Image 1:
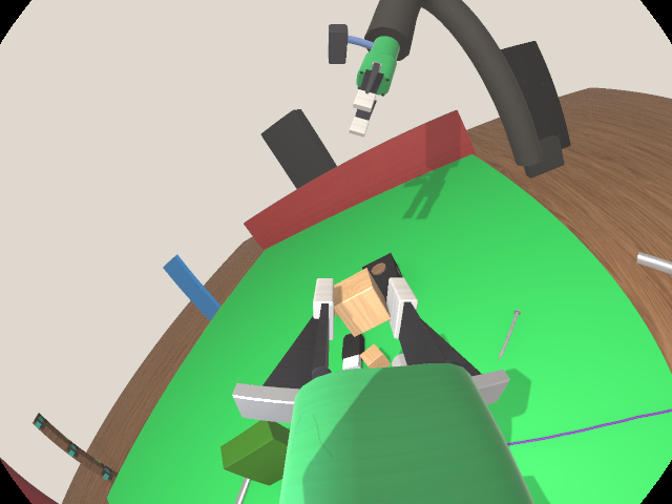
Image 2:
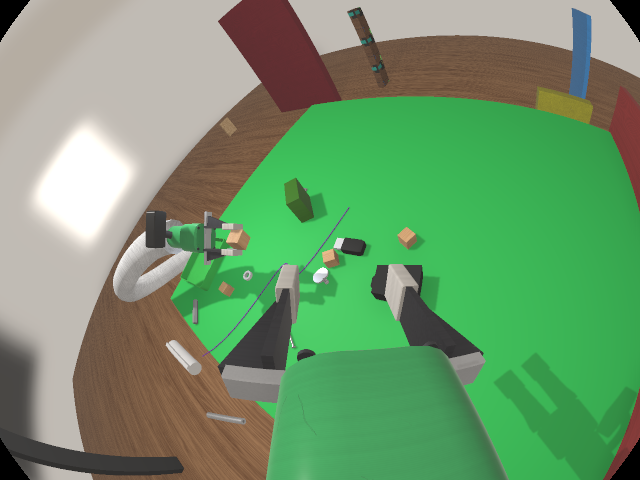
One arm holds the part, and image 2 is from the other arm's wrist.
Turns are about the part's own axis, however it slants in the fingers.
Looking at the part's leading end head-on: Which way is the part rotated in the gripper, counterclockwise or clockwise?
clockwise
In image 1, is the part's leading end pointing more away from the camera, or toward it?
away
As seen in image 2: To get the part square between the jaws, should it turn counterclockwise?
yes
